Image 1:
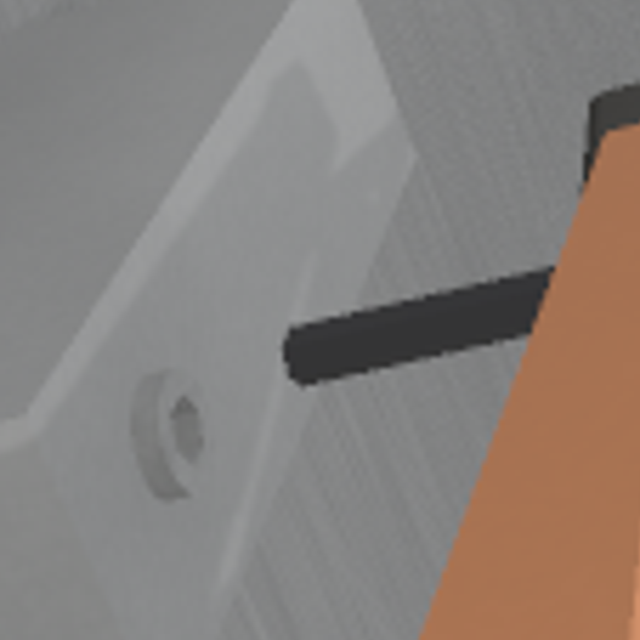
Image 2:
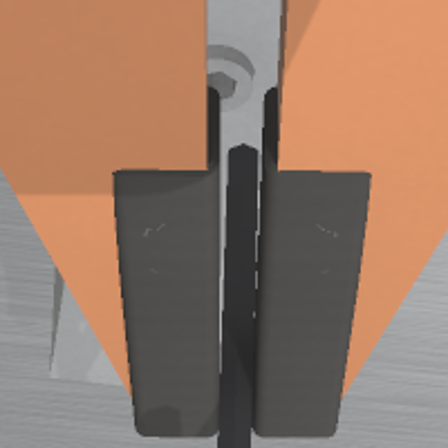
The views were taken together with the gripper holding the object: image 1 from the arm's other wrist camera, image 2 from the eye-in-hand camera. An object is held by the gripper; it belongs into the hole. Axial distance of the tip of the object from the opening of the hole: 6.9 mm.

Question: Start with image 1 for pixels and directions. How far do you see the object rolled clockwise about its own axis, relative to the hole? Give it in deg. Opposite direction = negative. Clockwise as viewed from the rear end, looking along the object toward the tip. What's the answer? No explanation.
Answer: -11
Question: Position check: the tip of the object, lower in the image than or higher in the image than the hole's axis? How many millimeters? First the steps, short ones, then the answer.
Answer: Tip at (292, 358), hole at (187, 430)
Gap along the axis ≈ 6.9 mm
Pushed straight in, it lands at (170, 389)
Its miss has a component of 43.4 px toward the top of the picture
Scale that way ≈ 19.33 px/mm
Offset = 43.4 / 19.33 = 2.2 mm
Answer: Higher, 2.2 mm
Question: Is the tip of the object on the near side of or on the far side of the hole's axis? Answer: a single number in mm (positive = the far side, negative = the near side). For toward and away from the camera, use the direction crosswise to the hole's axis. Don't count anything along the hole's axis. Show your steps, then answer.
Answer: Image 1: tip at (292, 358), hole at (187, 430)
Image 2: tip at (243, 154), hole at (216, 86)
Let g be the gap along the axis, d the offset away from image 1's camera, and s the offset downward in image 1
s ≈ -2.2 mm
In image 1 it looks 5.8 mm out along the axis: 0.91 g + 0.41 d = 5.8
In image 2 it looks 2.5 mm across the axis (right is positive): -0.61 d - 0.79 s = 2.5
Solving: g = 6.9 mm, d = -1.2 mm
Answer: -1.2
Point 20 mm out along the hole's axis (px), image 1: (543, 337)
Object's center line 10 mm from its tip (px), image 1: (472, 316)
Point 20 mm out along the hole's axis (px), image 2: (214, 277)
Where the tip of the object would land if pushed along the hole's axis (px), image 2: (243, 90)
